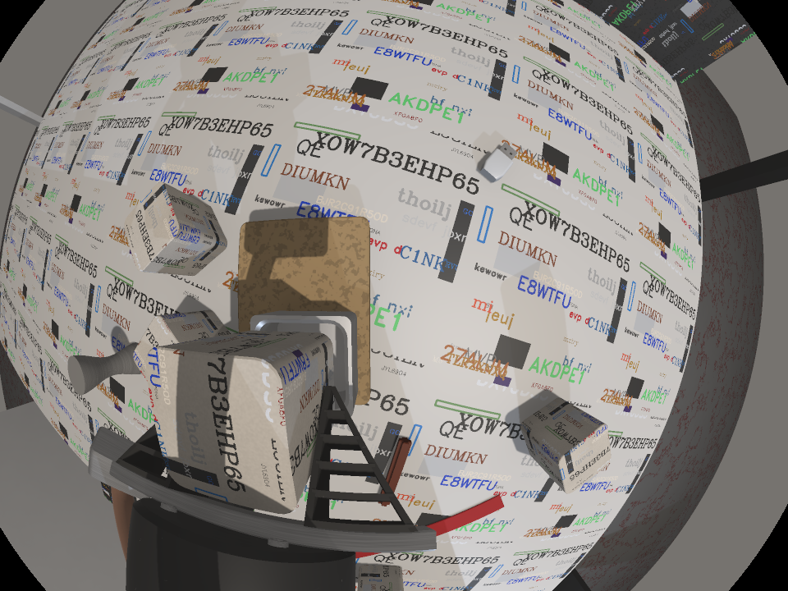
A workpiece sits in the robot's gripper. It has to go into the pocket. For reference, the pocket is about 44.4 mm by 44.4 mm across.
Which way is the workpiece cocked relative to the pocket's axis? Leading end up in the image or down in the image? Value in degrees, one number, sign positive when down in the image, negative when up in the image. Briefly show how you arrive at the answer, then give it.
Leading end at x=285, y=380
50 mm back along its center line: x=223, y=426
If it were straight, that would be at x=228, y=435
The difference has a component of 7.6 px up in the image
At about 3.37 px/mm, that's 7.6 / 3.37 = 2.3 mm
Its back end leans asin(2.3 / 50) = 3° that way, so its leading end points down in the image
So: 3
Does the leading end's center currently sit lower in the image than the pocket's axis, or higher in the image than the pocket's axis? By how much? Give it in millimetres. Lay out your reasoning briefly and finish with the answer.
Leading end at x=285, y=380, pocket at x=299, y=368
Gap along the axis ≈ 21.5 mm
Pushed straight in, it lands at x=299, y=367
Its miss has a component of 0.6 px up in the image
Scale that way ≈ 1.95 px/mm
Offset = 0.6 / 1.95 = 0.3 mm
So: 0.3 mm higher
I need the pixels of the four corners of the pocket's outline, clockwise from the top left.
x=256, y=322, x=343, y=324, x=345, y=411, x=263, y=405
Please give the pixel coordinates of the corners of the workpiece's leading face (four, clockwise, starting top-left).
x=241, y=330, x=331, y=333, x=335, y=428, x=248, y=419
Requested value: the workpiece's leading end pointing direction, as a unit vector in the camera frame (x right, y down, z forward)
[0.00, 0.04, 1.00]
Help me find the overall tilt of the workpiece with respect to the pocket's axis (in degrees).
3
